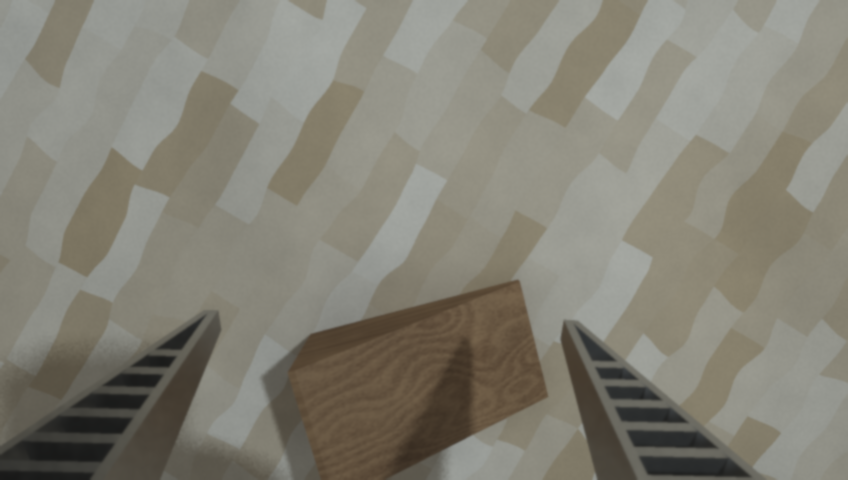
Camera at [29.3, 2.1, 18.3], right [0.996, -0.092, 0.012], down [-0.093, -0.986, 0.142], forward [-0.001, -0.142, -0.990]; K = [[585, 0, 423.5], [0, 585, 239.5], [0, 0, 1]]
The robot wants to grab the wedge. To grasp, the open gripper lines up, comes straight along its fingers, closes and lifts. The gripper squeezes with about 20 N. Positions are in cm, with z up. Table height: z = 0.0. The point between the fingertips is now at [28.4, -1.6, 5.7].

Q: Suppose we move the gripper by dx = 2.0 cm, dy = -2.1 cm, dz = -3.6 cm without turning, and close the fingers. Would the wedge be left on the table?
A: Yes

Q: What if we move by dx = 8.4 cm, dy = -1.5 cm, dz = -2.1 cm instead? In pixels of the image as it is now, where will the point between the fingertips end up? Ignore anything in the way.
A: [721, 325]
